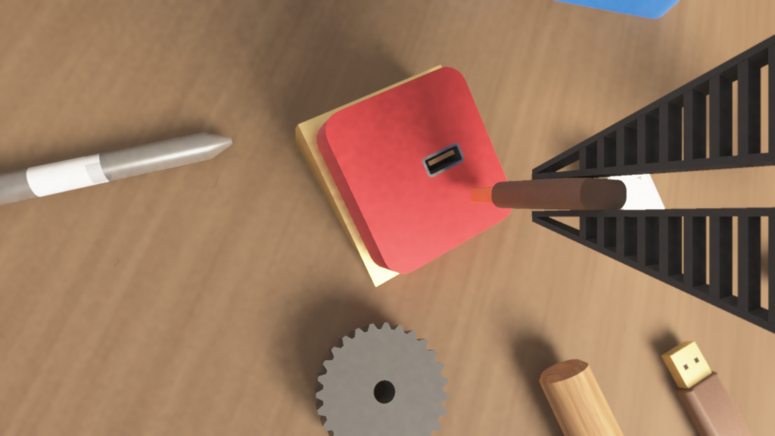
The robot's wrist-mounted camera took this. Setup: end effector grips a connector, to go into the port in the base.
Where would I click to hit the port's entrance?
[443, 159]

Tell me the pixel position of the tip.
[486, 195]

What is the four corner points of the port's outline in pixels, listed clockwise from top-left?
[424, 160], [456, 145], [462, 159], [430, 175]

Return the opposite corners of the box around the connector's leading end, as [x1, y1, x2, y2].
[470, 187, 502, 203]

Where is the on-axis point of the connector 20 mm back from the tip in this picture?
[533, 195]

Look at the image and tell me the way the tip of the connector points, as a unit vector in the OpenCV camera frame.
[-0.42, -0.04, 0.90]

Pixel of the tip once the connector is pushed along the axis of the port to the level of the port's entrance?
[474, 196]

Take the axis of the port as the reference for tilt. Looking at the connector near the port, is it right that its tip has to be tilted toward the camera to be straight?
No

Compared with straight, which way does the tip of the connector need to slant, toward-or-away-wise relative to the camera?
Away from the camera

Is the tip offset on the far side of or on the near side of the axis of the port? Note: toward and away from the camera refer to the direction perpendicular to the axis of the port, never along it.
Far side

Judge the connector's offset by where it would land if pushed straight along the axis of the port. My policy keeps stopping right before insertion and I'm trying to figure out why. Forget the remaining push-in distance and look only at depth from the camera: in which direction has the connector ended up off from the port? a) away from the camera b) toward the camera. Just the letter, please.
a

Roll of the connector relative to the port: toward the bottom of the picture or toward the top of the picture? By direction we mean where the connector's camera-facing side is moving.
Up

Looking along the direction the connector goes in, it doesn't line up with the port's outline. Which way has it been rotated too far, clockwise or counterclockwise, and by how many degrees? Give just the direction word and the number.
clockwise 26.1
